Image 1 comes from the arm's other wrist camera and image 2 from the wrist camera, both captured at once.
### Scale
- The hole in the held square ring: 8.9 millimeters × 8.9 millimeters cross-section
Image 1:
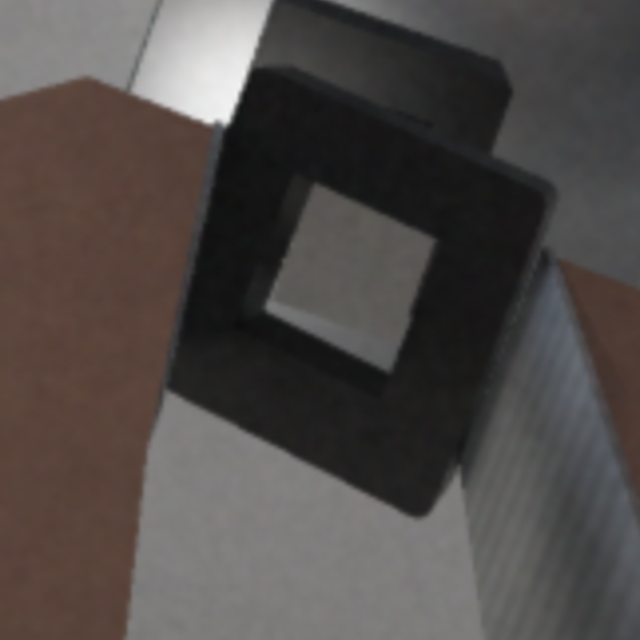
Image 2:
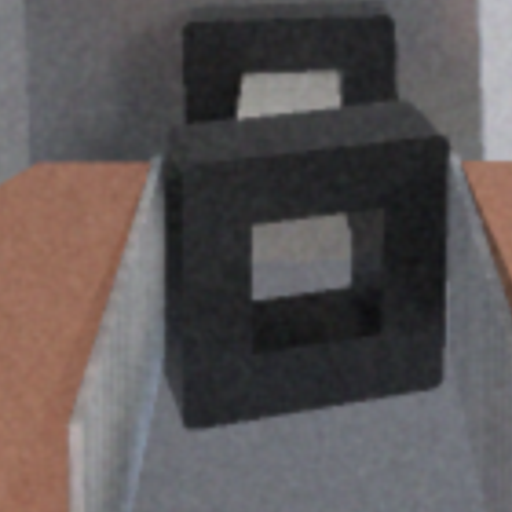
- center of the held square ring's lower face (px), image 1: (361, 270)
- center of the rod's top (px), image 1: (356, 260)
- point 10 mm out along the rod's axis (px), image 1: (358, 324)
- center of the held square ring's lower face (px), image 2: (290, 235)
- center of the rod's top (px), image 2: (289, 205)
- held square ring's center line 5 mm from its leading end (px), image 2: (311, 270)
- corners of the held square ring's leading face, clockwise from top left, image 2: (161, 125), (415, 96), (410, 337), (161, 377)
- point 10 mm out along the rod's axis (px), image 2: (288, 258)
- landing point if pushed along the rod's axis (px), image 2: (290, 216)
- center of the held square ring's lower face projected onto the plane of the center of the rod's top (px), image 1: (360, 248)
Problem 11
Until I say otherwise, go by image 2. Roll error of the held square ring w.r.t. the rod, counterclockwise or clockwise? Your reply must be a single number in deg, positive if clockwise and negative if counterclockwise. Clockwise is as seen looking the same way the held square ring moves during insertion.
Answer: 2
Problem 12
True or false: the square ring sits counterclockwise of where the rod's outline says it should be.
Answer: False.
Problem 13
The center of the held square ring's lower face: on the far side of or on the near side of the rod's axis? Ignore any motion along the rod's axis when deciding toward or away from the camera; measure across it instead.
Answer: far side
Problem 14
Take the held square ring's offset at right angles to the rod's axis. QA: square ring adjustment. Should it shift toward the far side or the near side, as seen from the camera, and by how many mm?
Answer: Near side, 0.8 mm
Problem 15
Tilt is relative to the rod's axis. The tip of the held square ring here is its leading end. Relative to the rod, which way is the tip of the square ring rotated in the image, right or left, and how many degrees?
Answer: Left, 17 degrees
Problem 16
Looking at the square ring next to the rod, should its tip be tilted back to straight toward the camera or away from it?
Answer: Its tip should be tilted back away from the camera.
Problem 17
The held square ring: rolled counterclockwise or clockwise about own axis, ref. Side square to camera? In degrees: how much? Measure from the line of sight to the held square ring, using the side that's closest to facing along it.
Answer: 29 degrees clockwise
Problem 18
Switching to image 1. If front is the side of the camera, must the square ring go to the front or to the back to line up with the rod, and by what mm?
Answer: To the back, 0.7 mm.
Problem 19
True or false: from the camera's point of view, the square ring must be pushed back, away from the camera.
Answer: True
